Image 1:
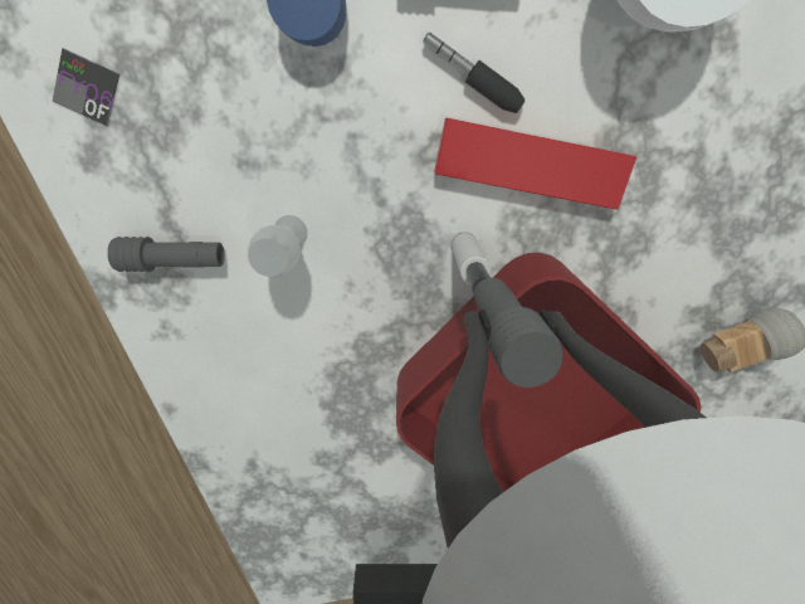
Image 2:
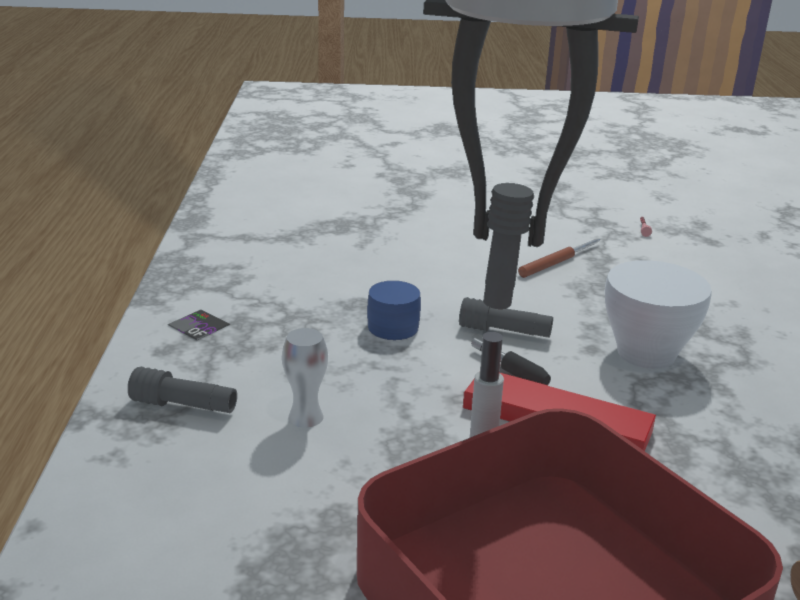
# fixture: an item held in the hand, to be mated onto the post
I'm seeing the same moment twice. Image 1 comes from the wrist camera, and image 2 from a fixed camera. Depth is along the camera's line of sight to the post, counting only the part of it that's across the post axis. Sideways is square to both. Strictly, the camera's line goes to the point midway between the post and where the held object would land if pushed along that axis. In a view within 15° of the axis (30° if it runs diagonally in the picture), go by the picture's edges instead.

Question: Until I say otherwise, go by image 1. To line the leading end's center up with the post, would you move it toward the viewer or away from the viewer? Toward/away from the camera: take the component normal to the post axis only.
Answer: away

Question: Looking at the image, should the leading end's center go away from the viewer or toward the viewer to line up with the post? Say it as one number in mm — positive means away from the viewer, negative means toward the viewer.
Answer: +3.8
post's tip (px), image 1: [483, 288]
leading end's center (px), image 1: [490, 293]
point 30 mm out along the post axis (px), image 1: [494, 313]
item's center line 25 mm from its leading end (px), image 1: [504, 315]
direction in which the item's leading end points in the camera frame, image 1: [-0.04, -0.36, 0.93]
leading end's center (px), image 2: [497, 302]
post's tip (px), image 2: [492, 336]
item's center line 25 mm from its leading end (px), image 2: [503, 258]
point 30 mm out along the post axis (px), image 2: [497, 285]
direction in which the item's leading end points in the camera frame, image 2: [-0.08, 0.88, 0.46]
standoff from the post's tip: 17.9 mm
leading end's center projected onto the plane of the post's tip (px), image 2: [494, 332]
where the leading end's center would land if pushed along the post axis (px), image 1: [484, 279]

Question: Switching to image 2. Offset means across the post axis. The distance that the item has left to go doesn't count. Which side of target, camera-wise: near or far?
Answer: Far.

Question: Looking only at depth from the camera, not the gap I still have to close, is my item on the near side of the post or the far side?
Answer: It's on the far side.
